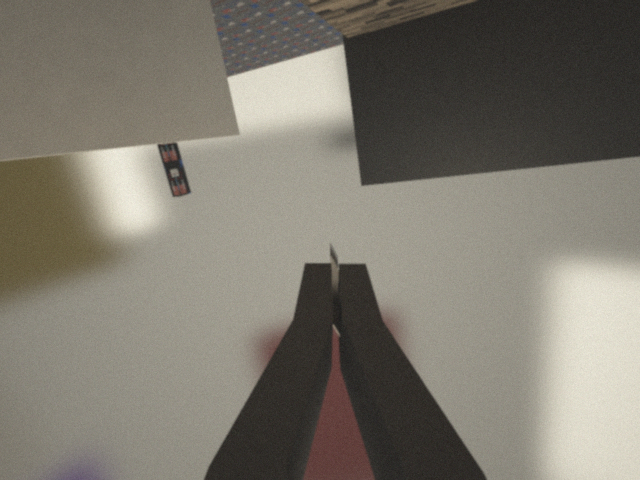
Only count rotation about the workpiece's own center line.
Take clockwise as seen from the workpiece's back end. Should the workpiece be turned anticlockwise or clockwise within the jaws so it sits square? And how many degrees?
25 degrees clockwise
